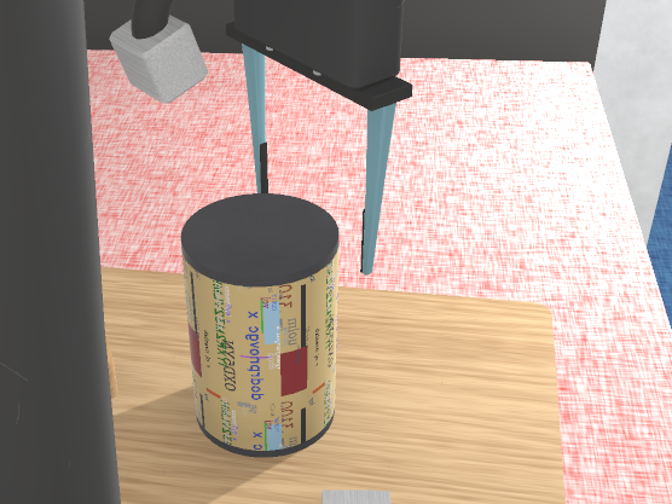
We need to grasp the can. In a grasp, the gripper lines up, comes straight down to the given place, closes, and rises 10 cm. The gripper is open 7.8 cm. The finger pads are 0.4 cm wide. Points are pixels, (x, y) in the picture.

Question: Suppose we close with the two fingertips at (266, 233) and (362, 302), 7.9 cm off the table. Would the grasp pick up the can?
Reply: No.
